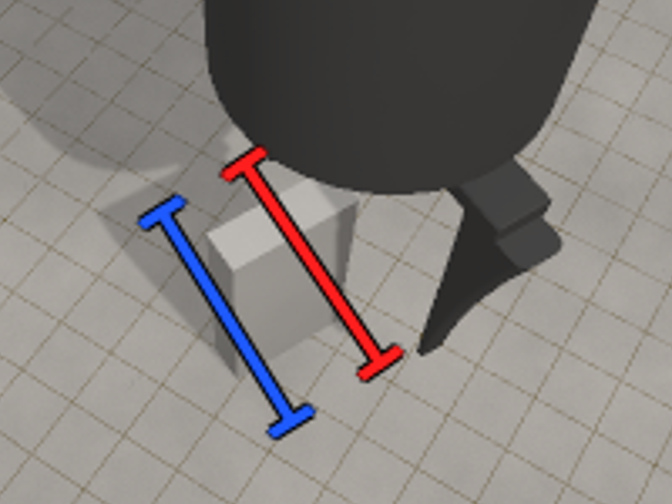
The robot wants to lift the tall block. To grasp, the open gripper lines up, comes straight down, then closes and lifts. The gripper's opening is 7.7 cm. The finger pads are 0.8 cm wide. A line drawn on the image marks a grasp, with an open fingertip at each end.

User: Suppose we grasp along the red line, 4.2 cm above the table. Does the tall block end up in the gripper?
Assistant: Yes
